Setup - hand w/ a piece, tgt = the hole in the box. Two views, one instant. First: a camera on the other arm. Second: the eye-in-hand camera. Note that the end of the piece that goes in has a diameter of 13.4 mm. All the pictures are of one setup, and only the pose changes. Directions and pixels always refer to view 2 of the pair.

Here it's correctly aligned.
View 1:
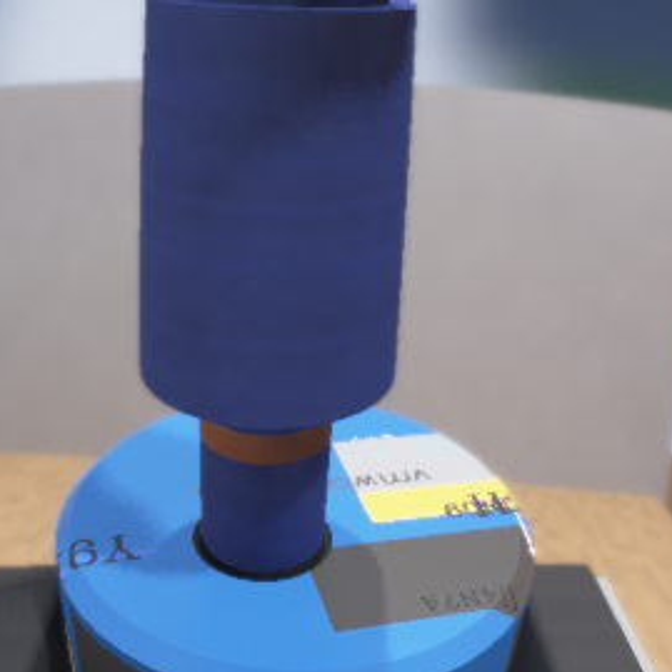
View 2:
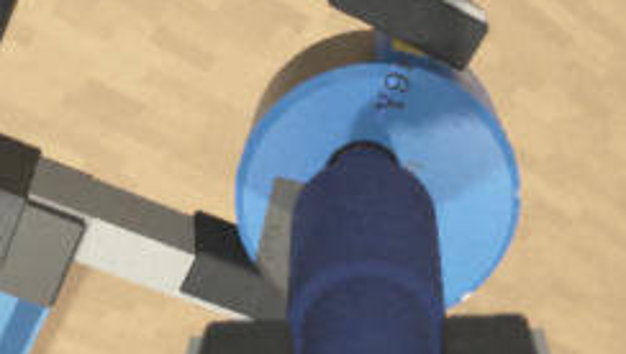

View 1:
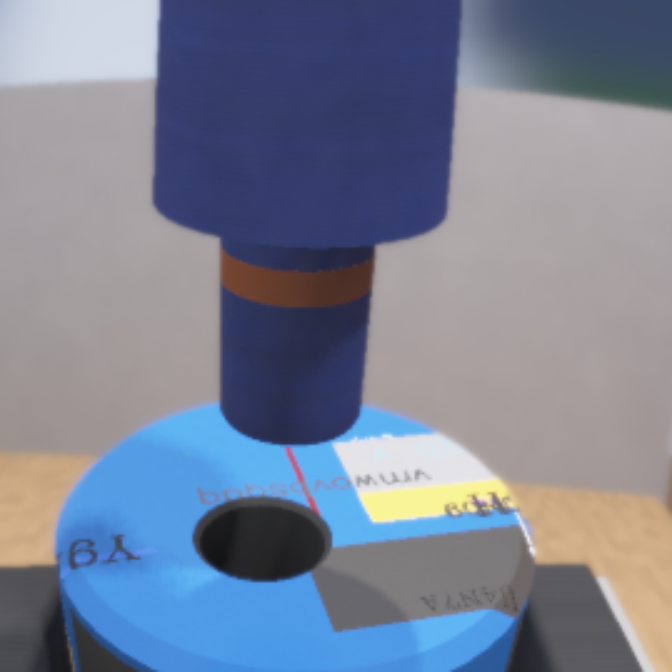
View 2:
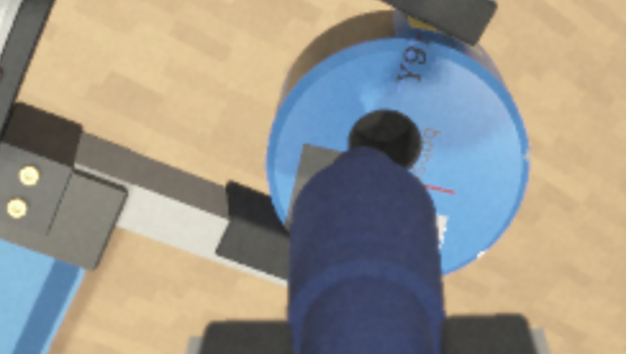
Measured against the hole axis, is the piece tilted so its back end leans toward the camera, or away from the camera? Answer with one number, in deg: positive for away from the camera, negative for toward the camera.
0

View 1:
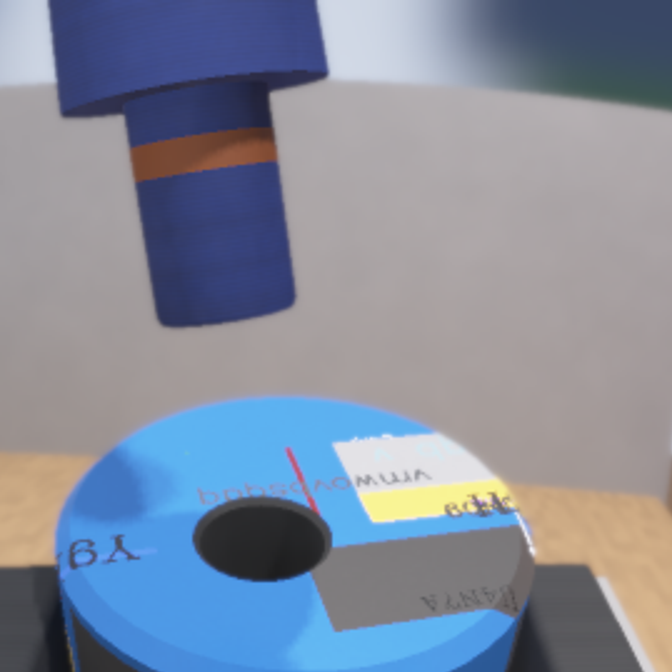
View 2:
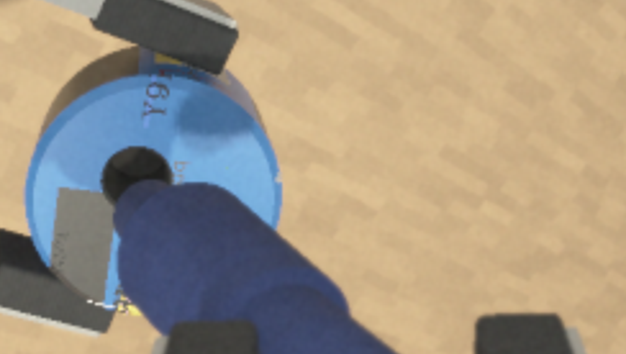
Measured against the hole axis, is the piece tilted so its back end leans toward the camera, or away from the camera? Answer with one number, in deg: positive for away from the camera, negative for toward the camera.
-3
